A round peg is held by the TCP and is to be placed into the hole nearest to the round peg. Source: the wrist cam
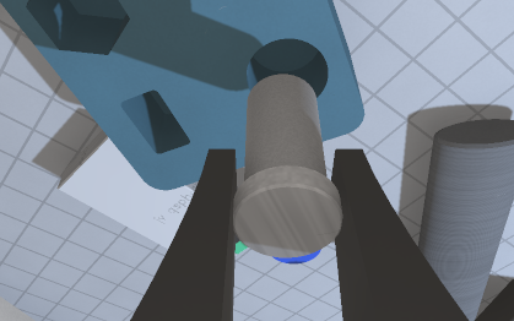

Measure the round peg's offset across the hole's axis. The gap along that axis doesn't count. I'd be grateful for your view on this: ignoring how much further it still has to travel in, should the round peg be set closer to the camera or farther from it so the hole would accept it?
closer

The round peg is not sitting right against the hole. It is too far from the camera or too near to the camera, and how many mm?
Too far from the camera, by 1 mm.

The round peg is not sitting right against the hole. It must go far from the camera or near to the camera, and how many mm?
Near to the camera, by 1 mm.

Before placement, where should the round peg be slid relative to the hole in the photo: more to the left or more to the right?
It should be slid more to the right.

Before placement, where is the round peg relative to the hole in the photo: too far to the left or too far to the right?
It's too far to the left.
